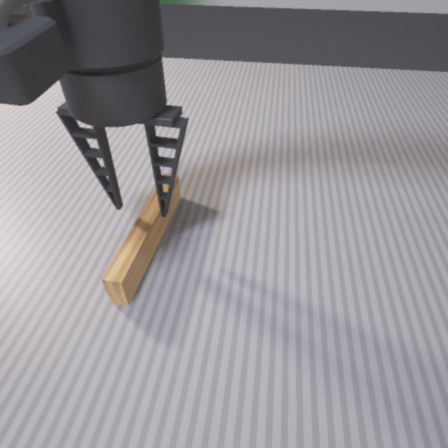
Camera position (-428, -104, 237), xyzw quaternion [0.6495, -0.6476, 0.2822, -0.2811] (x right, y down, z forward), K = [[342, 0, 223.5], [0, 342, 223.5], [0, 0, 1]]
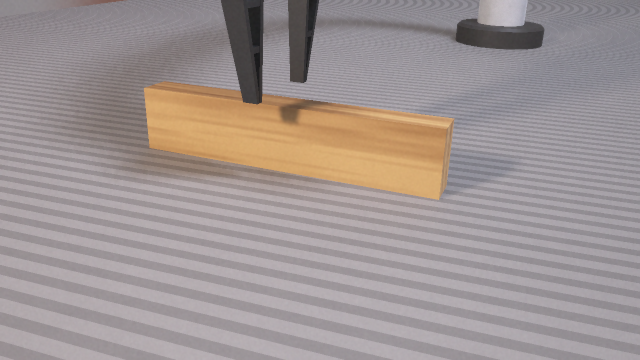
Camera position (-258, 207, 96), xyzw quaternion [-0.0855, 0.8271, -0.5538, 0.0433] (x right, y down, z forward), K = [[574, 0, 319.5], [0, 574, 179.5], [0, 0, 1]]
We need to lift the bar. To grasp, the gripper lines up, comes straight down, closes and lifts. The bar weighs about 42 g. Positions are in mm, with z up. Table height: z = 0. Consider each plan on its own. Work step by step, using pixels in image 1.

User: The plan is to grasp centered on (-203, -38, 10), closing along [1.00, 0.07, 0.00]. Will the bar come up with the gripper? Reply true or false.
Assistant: Open fingertips: (154, 223) and (151, 253)
Their height above the table: 10 mm
Way in: a finger hits the bar at (145, 237).
Answer: false

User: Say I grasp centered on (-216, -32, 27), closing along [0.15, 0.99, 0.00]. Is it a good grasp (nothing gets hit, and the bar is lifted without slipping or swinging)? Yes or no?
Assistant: Open fingertips: (120, 231) and (163, 236)
Their height above the table: 27 mm
Way in: clear.
The fingers overlap it by 3 mm from their tips.
Width at the pads: 15 mm
Once gripped, the pads press on it head-on.
Weight: about 42 g
Center of mass: (148, 230), 17 mm horizontally from the middle of where it's gripped
The pads can hold that.
Answer: Yes

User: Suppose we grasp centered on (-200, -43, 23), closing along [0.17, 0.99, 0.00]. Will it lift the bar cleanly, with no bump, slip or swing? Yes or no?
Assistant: Open fingertips: (136, 223) and (177, 228)
Their height above the table: 23 mm
Way in: clear.
The fingers overlap it by 7 mm from their tips.
Width at the pads: 17 mm
Once gripped, the pads press on it head-on.
Weight: about 42 g
Center of mass: (148, 230), 1 mm horizontally from the middle of where it's gripped
The pads can hold that.
Answer: Yes

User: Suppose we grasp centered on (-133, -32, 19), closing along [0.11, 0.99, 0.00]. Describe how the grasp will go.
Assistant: Open fingertips: (139, 183) and (174, 186)
Their height above the table: 19 mm
Way in: a finger hits the bar at (173, 179).
Answer: A finger hits the bar on the way in.

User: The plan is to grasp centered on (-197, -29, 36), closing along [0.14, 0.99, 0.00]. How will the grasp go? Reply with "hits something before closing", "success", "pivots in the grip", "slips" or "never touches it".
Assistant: Open fingertips: (119, 210) and (161, 214)
Their height above the table: 36 mm
Way in: clear.
Between the pads: nothing. They close 6 mm short of it.
Answer: never touches it
